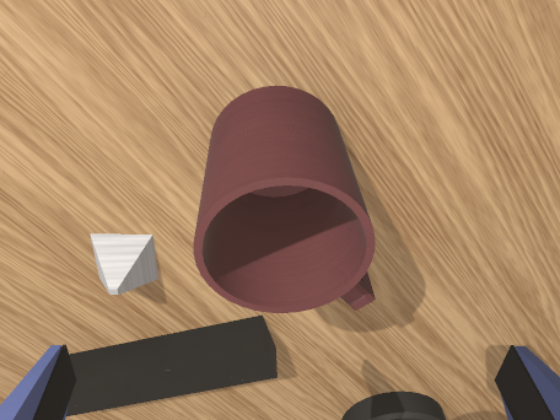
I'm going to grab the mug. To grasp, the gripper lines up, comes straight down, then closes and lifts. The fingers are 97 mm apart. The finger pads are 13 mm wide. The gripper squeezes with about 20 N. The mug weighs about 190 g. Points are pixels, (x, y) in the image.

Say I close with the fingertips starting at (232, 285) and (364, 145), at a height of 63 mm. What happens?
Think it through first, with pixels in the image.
Way in: clear.
The fingers overlap it by 21 mm from their tips.
Width at the pads: 72 mm
Once gripped, the pads press on it head-on.
Weight: about 190 g
Center of mass: (286, 190), 0 mm horizontally from the middle of where it's gripped
The pads can hold that.
Answer: It's held firmly, and lifts cleanly.
